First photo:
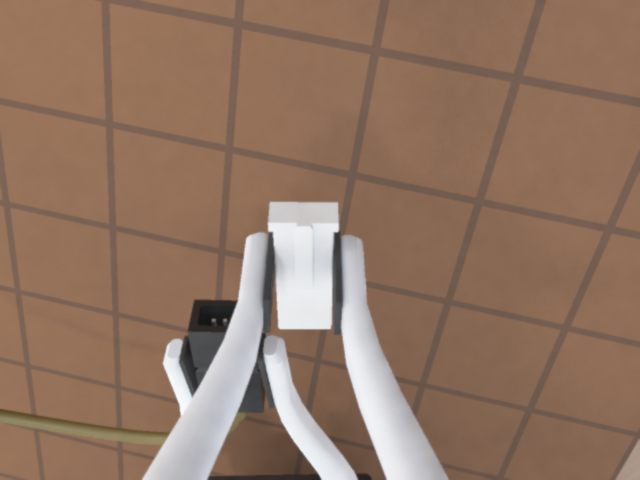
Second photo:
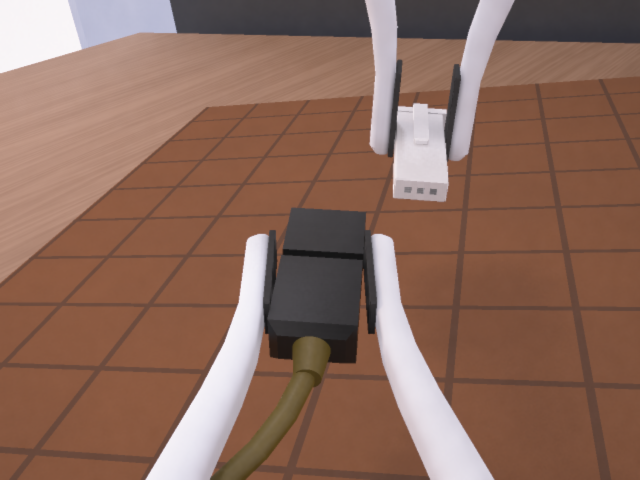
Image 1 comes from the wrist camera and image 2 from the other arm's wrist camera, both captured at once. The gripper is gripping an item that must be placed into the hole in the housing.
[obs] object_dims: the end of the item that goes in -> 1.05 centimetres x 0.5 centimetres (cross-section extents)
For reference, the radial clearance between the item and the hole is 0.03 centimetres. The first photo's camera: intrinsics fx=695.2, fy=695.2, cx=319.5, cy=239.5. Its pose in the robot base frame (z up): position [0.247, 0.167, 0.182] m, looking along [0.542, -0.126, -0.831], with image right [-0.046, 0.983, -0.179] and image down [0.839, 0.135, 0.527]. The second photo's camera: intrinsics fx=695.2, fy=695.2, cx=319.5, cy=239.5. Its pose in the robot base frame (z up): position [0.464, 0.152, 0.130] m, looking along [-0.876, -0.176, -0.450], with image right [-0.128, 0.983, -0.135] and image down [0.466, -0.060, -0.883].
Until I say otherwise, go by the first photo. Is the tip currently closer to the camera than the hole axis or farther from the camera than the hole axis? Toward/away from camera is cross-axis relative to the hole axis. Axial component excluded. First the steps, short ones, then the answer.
The first photo: tip at (305, 320), hole at (224, 315)
The second photo: tip at (420, 190), hole at (328, 228)
Let g be the gap along the axis, d the offset away from the first photo's camera, and s the offset to the right in the first photo
s ≈ 16.6 mm
In the first photo it looks -3.3 mm out along the axis: 0.65 g + 0.76 d - 0.06 s = -3.3
In the second photo it looks 9.8 mm out along the axis: 0.62 g - 0.78 d - 0.03 s = 9.8
Solving: g = 6.2 mm, d = -8.3 mm
Answer: closer
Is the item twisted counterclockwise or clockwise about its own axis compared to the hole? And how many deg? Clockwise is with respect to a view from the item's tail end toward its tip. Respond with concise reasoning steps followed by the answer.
Across its tip, its midline runs from (279, 320) to (331, 320)
Matched to the hole, that would run from (279, 319) to (331, 320)
So it's rolled about 1° counterclockwise
Answer: 1 degree counterclockwise
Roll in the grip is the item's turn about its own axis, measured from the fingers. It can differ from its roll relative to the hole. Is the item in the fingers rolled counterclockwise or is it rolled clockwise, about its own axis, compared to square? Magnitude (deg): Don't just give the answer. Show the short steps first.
Across its tip, its midline runs from (279, 320) to (331, 320)
Square in the fingers, that would run from (279, 320) to (331, 320)
So it's rolled about 0°
Answer: 0 degrees
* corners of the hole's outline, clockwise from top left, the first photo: (200, 305), (251, 306), (249, 326), (196, 325)
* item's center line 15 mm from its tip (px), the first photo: (304, 268)
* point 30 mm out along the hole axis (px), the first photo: (210, 211)
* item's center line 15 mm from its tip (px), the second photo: (419, 150)
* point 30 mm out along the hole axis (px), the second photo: (339, 148)
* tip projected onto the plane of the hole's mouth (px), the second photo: (421, 209)
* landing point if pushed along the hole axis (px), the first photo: (305, 339)
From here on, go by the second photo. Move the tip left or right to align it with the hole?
left
